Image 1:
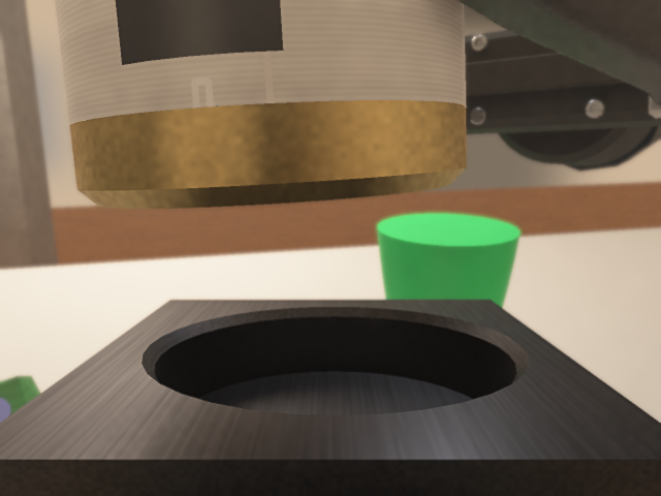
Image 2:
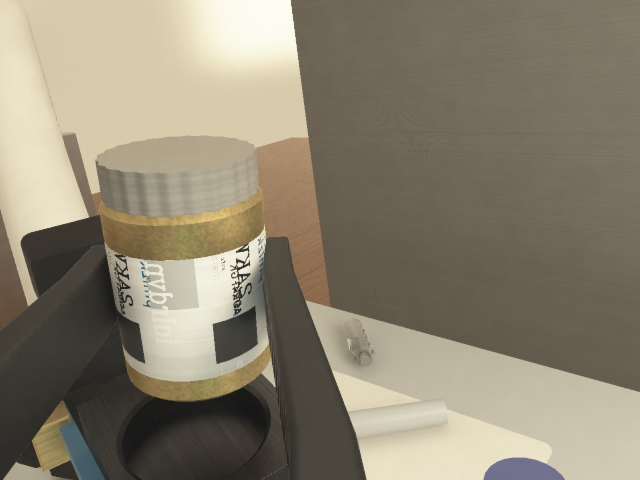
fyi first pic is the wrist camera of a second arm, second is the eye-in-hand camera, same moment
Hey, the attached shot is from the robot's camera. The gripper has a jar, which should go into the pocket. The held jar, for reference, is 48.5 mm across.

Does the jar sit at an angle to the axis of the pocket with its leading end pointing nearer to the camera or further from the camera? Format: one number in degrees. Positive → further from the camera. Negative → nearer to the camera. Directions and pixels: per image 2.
-3
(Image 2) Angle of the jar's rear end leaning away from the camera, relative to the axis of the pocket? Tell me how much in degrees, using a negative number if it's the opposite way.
+3
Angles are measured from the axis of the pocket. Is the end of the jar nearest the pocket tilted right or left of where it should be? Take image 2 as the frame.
left
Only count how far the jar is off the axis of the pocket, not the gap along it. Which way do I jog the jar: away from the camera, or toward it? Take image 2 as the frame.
toward
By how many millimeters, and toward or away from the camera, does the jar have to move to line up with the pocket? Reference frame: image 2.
7 mm toward the camera.
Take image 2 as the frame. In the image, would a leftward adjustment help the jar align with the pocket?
Yes
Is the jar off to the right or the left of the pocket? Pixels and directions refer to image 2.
It's off to the right.
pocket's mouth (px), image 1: (335, 344)
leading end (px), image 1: (277, 191)
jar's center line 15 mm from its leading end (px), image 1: (269, 73)
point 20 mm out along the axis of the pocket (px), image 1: (335, 204)
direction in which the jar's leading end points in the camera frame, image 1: [0.05, 0.99, 0.15]
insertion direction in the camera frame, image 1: [0.00, 0.99, 0.11]
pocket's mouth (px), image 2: (195, 425)
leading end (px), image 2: (201, 360)
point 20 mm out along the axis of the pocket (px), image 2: (187, 380)
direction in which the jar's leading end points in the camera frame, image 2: [0.01, 0.92, 0.38]
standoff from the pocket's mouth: 0.022 m
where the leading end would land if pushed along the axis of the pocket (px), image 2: (209, 408)
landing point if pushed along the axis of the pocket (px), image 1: (279, 353)
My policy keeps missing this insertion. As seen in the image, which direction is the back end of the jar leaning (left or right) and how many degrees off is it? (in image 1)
Left, 3 degrees
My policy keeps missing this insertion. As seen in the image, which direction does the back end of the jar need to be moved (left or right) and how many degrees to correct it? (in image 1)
Right, 3 degrees
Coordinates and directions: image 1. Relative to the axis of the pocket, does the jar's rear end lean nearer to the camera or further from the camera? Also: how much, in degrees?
2° nearer
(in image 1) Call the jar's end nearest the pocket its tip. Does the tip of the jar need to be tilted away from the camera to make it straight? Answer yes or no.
no
